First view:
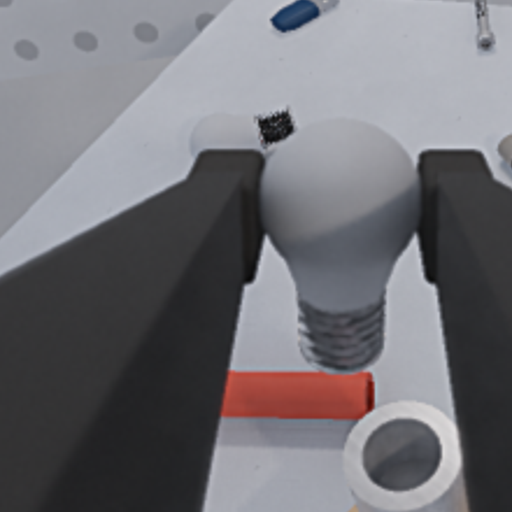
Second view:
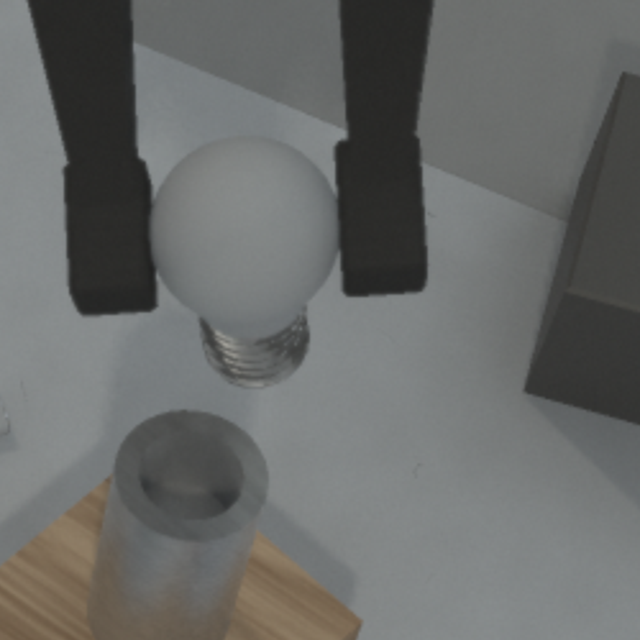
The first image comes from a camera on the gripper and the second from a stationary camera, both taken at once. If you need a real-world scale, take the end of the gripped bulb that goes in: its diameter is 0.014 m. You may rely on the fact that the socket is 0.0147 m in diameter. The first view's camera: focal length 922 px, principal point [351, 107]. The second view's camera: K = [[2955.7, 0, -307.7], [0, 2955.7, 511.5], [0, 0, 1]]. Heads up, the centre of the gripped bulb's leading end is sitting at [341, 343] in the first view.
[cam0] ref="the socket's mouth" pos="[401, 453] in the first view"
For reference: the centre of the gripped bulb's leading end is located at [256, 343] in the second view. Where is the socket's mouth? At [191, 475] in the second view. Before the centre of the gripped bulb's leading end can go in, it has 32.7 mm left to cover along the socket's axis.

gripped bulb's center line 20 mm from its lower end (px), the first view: [341, 247]
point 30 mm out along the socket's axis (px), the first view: [371, 348]
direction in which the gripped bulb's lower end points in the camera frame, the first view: [0.00, 0.85, 0.53]
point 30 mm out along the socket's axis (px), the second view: [220, 356]
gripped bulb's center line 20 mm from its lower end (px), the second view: [248, 267]
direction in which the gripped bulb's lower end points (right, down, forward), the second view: [0.22, 0.43, 0.88]
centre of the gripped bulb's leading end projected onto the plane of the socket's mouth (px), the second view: [222, 473]
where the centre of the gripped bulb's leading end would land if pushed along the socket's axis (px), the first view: [378, 458]
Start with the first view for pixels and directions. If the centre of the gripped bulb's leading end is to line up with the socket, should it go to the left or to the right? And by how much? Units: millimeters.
4.2 mm right
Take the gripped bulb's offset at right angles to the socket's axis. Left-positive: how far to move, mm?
-4.2 mm
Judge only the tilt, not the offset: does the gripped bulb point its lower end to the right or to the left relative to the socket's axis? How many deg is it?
12° left
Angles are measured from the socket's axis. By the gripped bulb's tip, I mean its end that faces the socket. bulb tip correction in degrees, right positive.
12
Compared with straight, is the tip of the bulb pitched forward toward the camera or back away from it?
The tip is pitched forward toward the camera.
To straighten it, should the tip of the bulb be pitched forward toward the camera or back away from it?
The tip should be pitched back away from the camera.
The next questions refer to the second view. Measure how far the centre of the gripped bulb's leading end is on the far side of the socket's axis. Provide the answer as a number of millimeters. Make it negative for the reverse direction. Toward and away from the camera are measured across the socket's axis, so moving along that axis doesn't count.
1.4
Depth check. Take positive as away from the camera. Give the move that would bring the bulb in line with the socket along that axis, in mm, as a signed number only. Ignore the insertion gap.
-1.4
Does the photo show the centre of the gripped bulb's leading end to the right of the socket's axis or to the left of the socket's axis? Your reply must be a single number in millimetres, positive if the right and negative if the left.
4.0
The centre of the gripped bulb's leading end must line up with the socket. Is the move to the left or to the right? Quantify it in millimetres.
4.0 mm left
